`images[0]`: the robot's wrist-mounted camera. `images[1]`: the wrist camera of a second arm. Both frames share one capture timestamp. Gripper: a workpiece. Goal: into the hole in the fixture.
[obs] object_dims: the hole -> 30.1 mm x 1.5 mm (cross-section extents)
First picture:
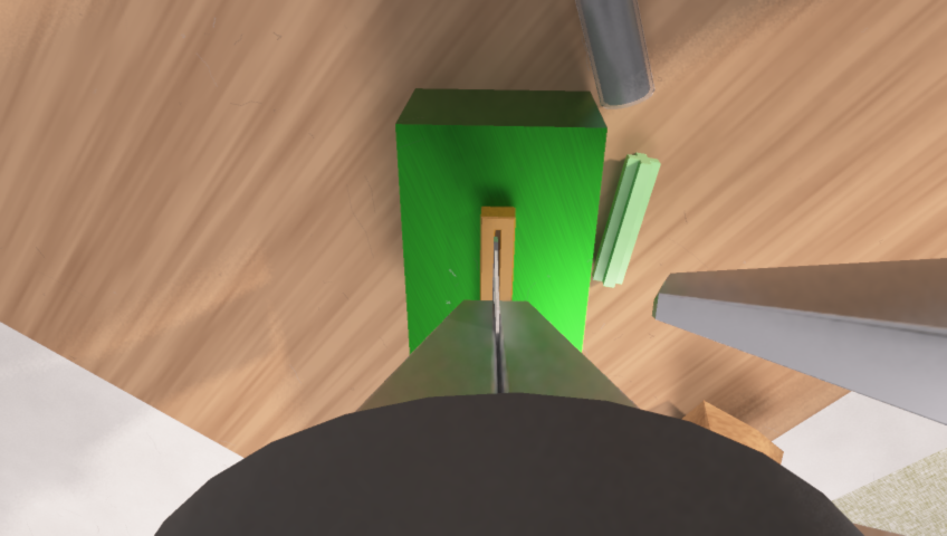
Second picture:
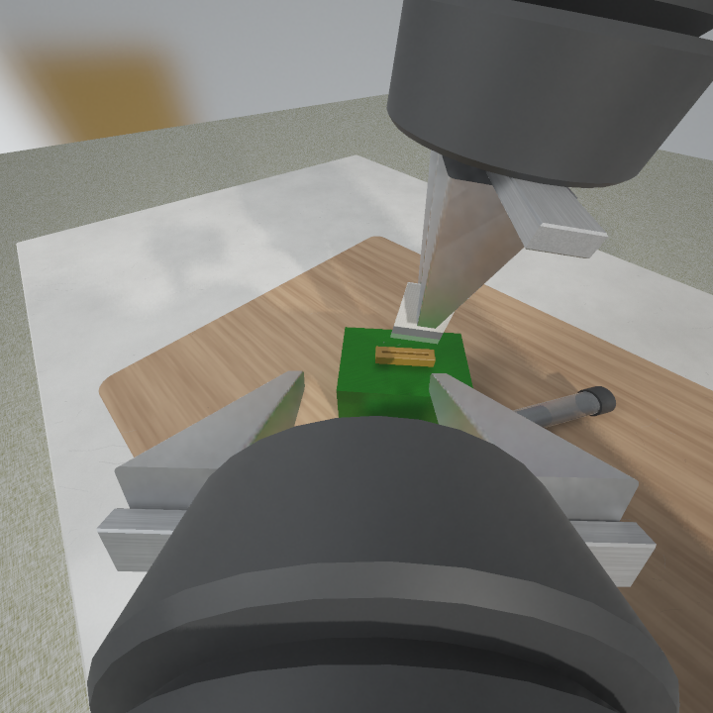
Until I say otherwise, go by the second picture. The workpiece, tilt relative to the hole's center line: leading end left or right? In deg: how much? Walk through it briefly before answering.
Leading end at (414, 340)
10 mm back along its center line: (418, 329)
If it were straight, that would be at (416, 328)
The difference has a component of 2.0 px right
At about 1.72 px/mm, that's 2.0 / 1.72 = 1.2 mm
Its rear end leans asin(1.2 / 10) = 7° that way, so its leading end points left
=> Left, 7 degrees
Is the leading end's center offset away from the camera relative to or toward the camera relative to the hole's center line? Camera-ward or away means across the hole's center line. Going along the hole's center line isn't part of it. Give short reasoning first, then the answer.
The second picture: leading end at (414, 340), hole at (405, 352)
The first picture: leading end at (494, 288), hole at (496, 277)
Let g be the gap along the axis, d the offset away from the second picture's camera, and s the offset to the right in the second picture
s ≈ 3.6 mm
In the second picture it looks 8.8 mm out along the axis: 0.66 g + 0.75 d - 0.01 s = 8.8
In the first picture it looks -0.5 mm across the axis (right is positive): -0.98 d + 0.2 s = -0.5
Solving: g = 12.0 mm, d = 1.2 mm
=> Away
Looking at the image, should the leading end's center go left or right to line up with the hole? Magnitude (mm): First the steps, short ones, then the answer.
Leading end at (414, 340), hole at (405, 352)
Gap along the axis ≈ 12.0 mm
Pushed straight in, it lands at (411, 352)
Its miss has a component of 5.6 px right
Scale that way ≈ 1.56 px/mm
Offset = 5.6 / 1.56 = 3.6 mm
=> Left, 3.6 mm
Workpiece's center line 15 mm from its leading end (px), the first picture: (494, 314)
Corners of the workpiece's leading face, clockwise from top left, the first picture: (493, 237), (497, 237), (495, 336), (491, 336)
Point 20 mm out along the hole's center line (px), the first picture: (495, 317)
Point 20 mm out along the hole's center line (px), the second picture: (409, 331)
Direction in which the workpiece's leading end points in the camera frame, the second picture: [-0.12, 0.61, 0.79]
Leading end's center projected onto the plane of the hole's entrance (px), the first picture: (495, 266)
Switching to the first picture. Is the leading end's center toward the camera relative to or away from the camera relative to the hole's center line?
Toward
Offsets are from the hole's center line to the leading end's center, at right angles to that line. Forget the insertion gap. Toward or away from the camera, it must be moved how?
Away from the camera
